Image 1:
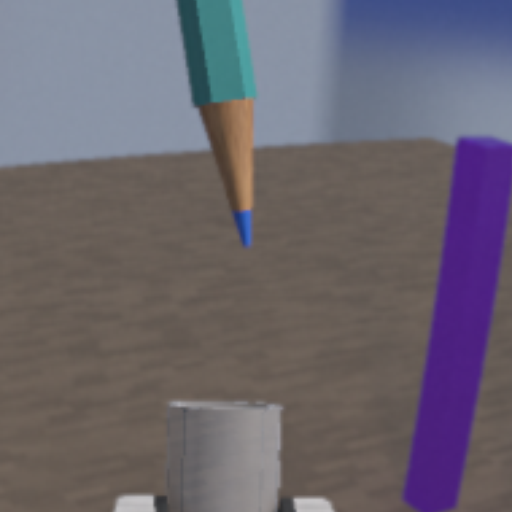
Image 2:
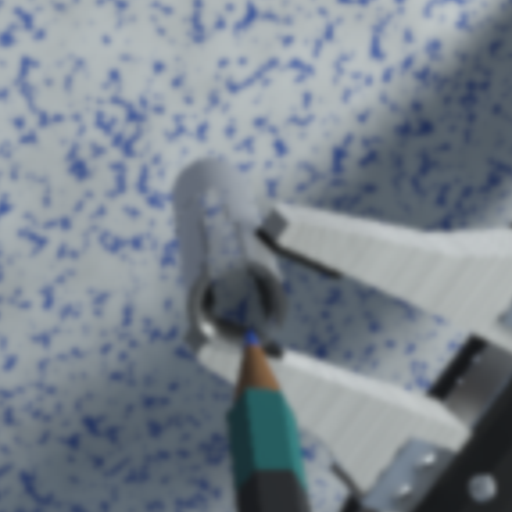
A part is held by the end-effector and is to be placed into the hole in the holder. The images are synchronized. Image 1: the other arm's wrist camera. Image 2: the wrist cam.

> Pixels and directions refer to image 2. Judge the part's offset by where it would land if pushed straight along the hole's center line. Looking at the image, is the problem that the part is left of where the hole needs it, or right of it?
It's right of it.
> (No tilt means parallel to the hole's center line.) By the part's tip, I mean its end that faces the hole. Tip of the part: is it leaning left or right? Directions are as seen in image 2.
Right.
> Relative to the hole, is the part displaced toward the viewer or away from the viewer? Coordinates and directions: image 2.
Toward the viewer
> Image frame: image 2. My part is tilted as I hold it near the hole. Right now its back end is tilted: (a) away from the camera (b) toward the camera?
a
